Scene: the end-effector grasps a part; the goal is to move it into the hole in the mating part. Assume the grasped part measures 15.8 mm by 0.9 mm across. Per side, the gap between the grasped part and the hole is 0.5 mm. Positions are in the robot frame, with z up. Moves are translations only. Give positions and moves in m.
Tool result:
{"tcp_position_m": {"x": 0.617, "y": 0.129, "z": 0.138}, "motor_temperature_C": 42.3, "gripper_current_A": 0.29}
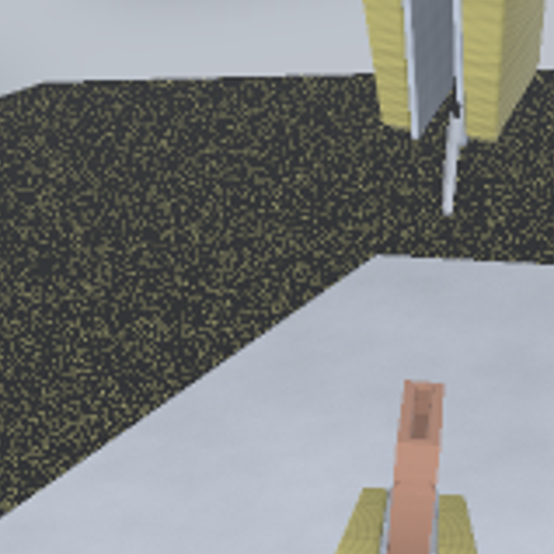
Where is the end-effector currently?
{"x": 0.617, "y": 0.129, "z": 0.138}
